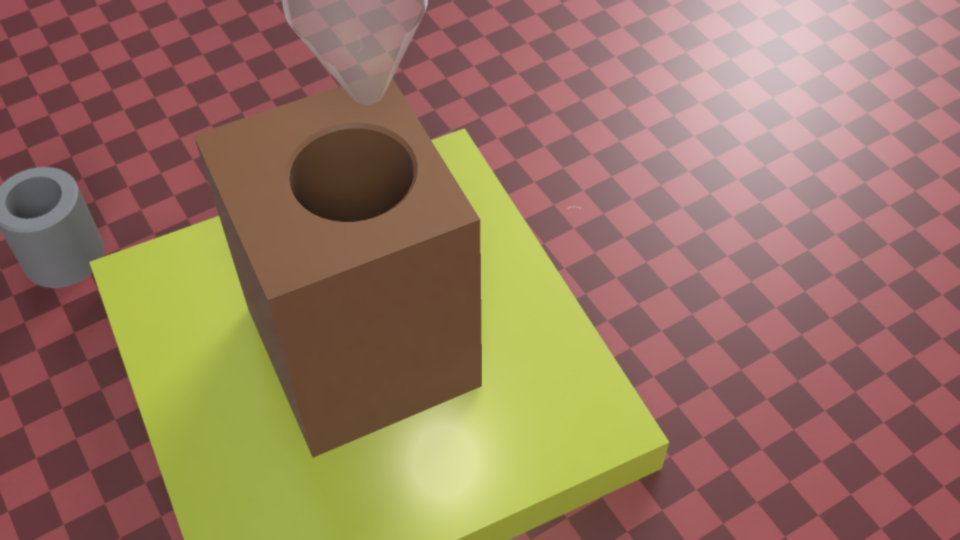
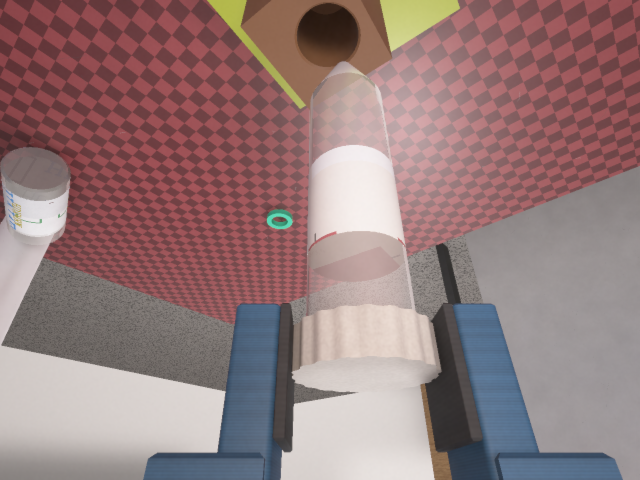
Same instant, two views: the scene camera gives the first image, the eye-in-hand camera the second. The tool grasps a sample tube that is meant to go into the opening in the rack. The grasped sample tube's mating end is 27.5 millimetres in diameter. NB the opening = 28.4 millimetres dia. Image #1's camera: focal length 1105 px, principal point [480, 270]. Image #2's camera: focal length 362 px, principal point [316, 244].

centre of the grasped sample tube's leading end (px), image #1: [367, 92]
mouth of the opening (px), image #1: [351, 170]
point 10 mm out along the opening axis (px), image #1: [346, 140]
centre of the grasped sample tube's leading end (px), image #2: [343, 69]
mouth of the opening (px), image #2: [327, 38]
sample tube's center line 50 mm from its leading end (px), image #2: [349, 152]
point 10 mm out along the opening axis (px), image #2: [327, 50]
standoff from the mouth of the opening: 25.4 mm
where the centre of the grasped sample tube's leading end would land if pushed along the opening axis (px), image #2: [341, 38]
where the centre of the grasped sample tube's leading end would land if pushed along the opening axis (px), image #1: [377, 173]
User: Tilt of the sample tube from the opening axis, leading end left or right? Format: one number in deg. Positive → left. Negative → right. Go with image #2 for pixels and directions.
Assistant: -0.1
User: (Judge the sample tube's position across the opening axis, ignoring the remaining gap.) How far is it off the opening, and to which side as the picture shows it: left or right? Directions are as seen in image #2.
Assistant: 6.1 mm to the right
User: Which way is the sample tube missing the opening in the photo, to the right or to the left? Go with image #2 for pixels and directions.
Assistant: It's missing it to the right.
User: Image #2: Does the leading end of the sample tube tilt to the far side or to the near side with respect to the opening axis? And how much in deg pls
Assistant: near side, 0.8°
